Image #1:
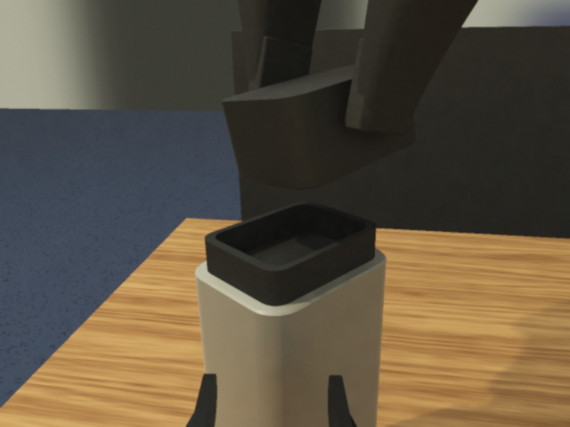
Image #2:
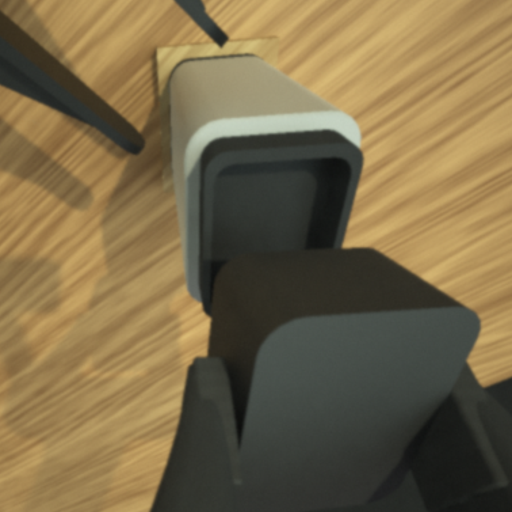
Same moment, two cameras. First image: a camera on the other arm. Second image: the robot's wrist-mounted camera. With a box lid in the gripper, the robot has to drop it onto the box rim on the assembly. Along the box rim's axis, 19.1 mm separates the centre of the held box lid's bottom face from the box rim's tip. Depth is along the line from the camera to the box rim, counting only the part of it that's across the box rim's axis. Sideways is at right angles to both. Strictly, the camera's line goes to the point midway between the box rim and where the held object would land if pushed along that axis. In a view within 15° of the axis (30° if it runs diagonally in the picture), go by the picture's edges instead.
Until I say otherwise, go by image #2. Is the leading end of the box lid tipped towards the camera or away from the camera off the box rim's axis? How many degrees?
3° away
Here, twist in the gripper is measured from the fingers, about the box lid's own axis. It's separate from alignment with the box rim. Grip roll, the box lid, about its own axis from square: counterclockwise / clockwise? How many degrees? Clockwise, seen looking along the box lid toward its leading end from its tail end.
0°
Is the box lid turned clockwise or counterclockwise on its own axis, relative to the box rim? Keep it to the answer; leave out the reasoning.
clockwise
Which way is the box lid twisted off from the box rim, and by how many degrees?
Clockwise, 5°
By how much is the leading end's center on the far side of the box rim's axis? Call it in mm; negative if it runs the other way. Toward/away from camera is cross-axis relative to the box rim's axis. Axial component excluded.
15.1
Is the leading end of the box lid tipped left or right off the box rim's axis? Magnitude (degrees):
10° left
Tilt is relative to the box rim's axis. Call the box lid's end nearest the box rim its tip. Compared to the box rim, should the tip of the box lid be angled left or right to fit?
Right.
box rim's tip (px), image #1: (292, 230)
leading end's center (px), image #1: (328, 158)
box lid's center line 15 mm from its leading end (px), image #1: (320, 110)
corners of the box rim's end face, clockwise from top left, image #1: (197, 236), (305, 199), (383, 224), (273, 274)
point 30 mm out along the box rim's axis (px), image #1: (290, 132)
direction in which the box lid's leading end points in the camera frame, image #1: [0.20, 0.92, 0.33]
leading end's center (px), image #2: (285, 348)
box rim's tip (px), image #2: (272, 244)
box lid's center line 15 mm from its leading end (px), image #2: (316, 393)
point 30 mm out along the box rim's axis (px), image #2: (311, 325)
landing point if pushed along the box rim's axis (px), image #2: (266, 299)
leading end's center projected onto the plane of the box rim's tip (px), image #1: (328, 215)
